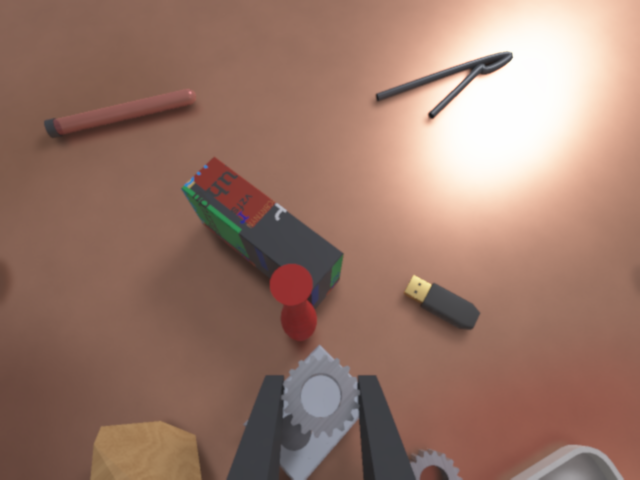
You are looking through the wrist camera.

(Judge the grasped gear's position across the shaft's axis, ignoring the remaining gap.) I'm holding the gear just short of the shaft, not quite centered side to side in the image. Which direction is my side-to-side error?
Rightward.

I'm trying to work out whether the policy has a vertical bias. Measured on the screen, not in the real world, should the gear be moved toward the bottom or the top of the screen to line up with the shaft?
Bottom
